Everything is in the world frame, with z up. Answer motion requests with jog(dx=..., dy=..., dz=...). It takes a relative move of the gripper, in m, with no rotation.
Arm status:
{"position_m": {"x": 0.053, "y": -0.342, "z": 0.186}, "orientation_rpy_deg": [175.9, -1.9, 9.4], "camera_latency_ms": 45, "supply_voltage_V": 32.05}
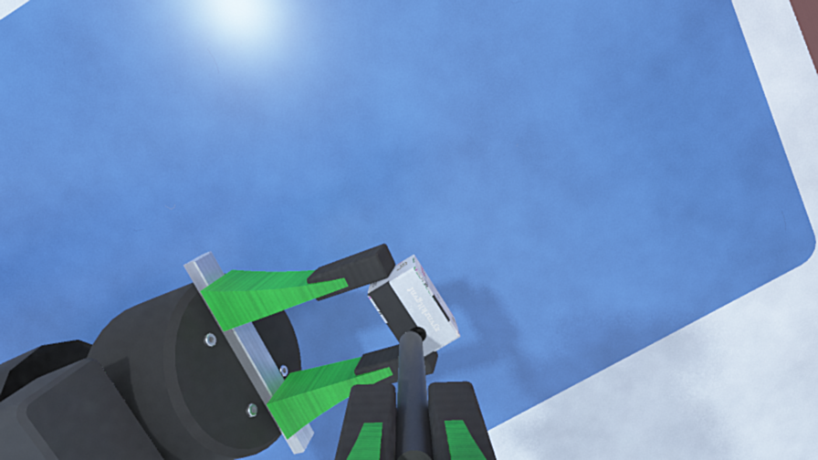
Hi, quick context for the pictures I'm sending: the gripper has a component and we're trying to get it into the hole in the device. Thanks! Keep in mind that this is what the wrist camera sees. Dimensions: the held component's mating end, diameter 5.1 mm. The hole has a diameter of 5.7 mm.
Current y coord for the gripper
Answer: -0.342 m
